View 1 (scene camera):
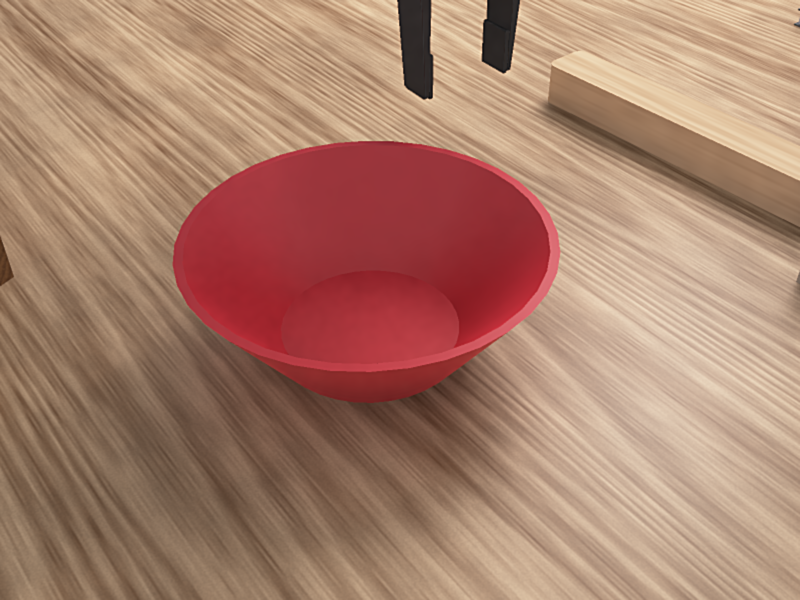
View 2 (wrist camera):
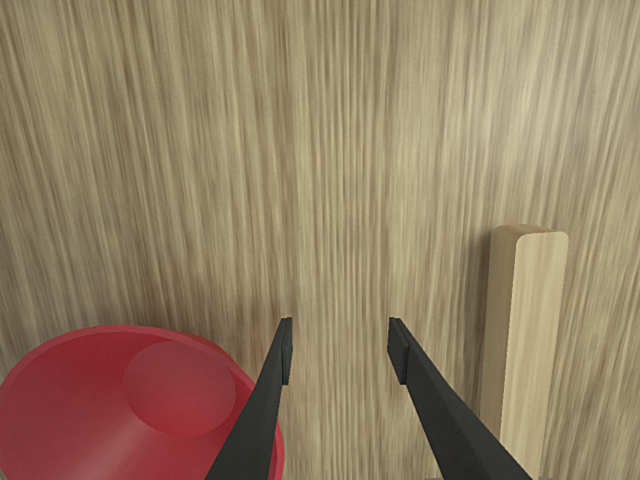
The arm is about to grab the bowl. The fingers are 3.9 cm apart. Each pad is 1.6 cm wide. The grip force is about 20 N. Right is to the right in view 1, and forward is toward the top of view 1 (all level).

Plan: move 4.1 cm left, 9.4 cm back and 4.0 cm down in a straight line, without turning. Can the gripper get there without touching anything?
No
